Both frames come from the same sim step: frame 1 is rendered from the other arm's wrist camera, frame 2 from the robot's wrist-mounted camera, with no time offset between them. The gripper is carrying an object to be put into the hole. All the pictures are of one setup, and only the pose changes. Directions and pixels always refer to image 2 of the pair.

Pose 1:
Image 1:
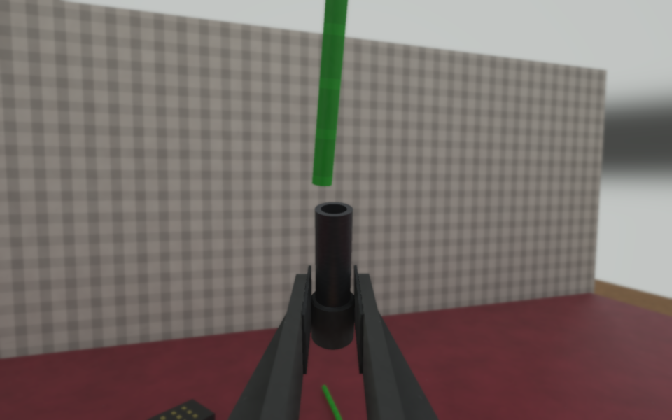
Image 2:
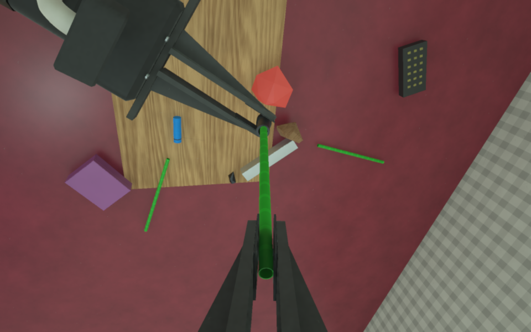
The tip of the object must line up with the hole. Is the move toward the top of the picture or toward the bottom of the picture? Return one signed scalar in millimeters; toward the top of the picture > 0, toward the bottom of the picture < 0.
-3.7
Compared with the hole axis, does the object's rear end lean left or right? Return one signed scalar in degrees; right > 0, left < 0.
2
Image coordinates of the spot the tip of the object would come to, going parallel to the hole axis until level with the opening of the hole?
(263, 127)

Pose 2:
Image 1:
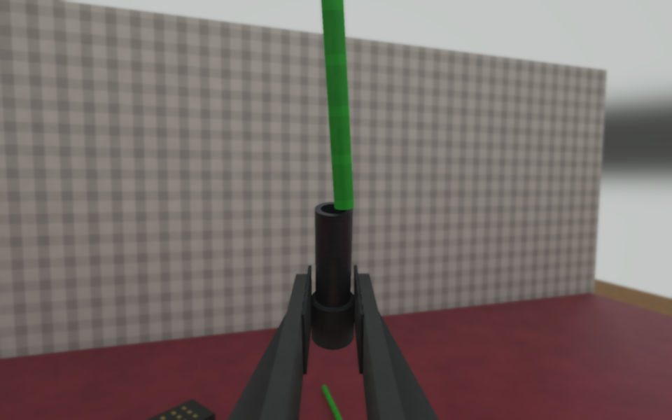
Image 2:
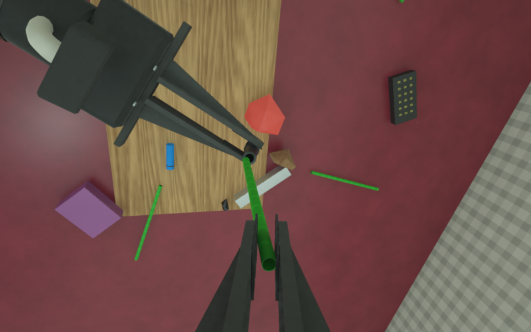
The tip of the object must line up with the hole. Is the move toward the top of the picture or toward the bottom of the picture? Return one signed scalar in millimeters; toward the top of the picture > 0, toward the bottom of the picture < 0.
1.6
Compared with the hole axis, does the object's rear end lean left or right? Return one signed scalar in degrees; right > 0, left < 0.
7
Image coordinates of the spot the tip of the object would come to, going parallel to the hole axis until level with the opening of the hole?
(245, 160)

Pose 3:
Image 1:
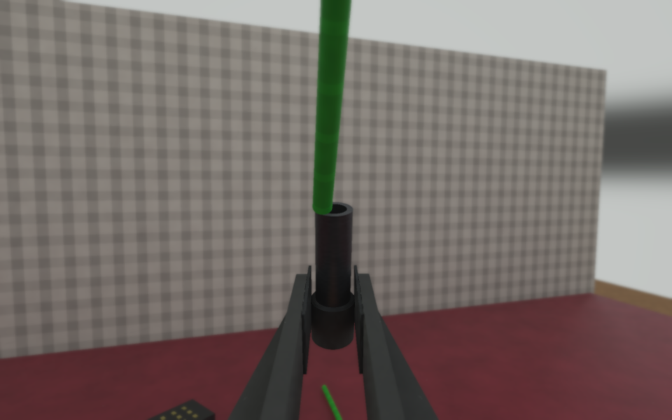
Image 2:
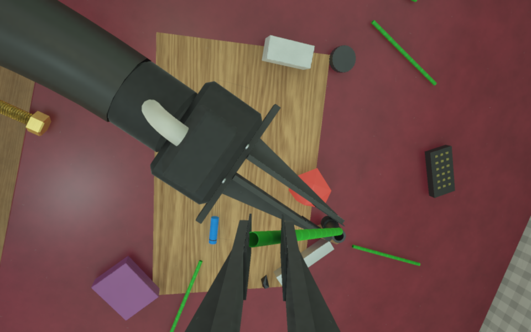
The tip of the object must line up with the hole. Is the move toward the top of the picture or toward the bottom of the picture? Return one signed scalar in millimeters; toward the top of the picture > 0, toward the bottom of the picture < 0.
-4.2
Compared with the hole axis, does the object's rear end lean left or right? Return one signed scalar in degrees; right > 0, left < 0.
-24
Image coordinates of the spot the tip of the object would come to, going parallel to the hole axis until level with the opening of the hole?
(338, 230)
